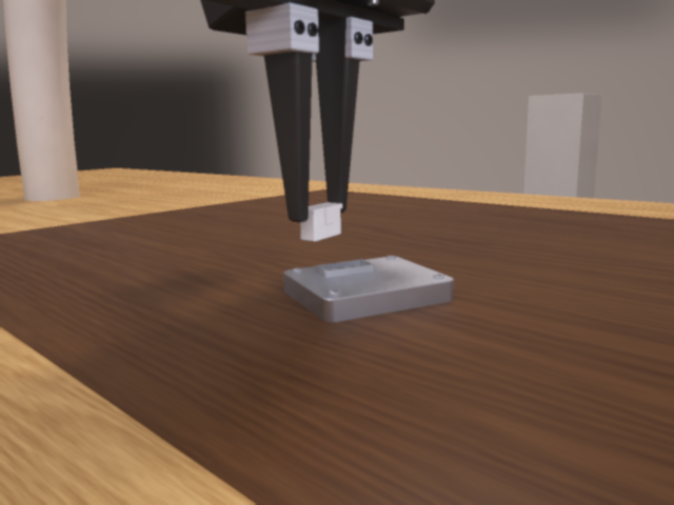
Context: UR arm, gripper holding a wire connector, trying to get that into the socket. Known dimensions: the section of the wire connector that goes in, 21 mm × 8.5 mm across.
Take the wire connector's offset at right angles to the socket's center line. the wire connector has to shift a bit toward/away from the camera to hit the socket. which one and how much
toward, 21 mm
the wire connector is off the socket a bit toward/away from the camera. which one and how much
away, 21 mm
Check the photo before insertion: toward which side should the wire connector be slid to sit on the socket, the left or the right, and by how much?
The right, 10 mm
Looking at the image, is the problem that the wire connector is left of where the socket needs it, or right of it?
It's left of it.
